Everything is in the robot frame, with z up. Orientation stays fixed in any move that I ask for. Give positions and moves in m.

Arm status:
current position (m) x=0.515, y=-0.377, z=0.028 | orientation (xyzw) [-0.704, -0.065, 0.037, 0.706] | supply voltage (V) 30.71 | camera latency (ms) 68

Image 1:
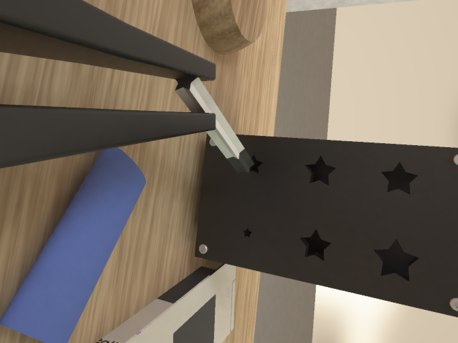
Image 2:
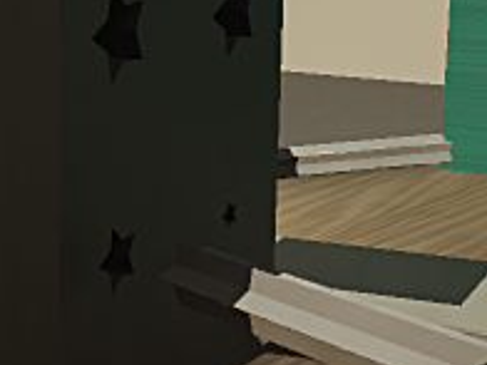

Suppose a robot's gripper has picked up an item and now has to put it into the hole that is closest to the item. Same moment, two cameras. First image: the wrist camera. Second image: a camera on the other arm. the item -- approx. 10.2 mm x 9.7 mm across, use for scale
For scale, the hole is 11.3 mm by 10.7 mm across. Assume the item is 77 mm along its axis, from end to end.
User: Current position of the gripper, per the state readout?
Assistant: x=0.515, y=-0.377, z=0.028
